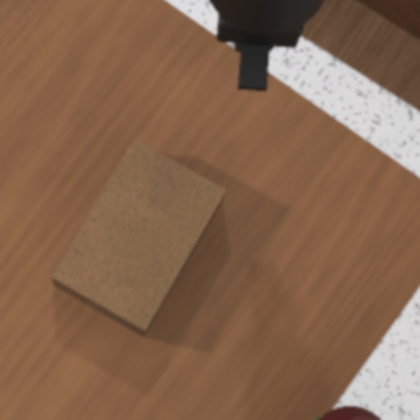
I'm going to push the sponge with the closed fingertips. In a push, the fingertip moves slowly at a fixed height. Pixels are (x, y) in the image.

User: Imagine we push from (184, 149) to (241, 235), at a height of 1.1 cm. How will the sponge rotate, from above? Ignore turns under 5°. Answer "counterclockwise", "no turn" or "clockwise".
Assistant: clockwise
